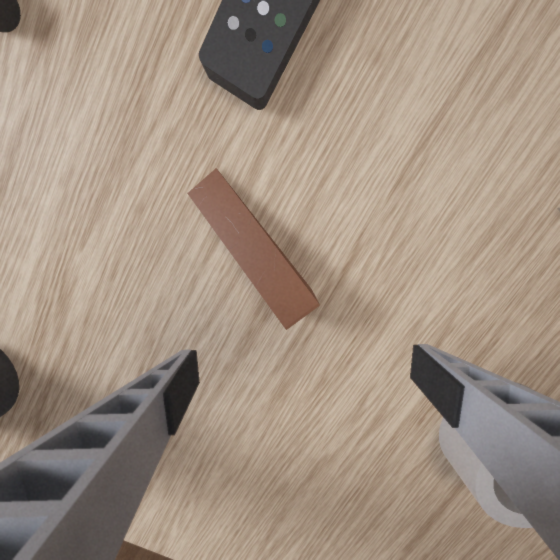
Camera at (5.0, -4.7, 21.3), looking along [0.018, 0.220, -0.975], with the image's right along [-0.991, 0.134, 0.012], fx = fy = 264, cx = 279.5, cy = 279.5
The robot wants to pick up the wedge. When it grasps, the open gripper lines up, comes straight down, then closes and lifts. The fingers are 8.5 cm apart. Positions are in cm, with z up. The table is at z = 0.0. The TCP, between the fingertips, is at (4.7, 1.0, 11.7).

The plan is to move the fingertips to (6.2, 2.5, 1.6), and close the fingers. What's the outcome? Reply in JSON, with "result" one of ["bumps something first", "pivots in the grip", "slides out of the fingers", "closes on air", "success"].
{"result": "slides out of the fingers"}

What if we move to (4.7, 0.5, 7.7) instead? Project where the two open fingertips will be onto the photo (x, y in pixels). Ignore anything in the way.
(217, 318) and (374, 314)

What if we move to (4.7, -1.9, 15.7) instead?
(121, 346) and (493, 337)
